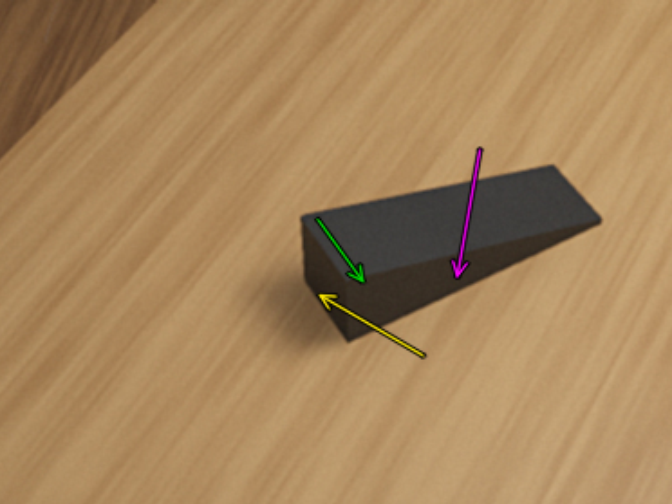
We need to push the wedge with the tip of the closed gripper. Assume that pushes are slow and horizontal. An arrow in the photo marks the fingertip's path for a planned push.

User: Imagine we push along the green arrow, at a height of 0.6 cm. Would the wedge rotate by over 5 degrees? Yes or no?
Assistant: Yes
